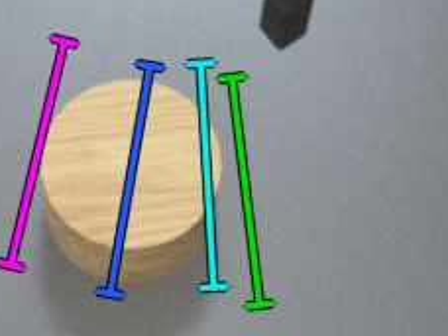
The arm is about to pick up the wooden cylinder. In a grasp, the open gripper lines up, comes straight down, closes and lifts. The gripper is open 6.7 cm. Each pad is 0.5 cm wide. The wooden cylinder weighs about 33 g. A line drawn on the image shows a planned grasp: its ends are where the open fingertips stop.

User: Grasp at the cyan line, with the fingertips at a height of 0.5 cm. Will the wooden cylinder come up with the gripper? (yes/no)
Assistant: no
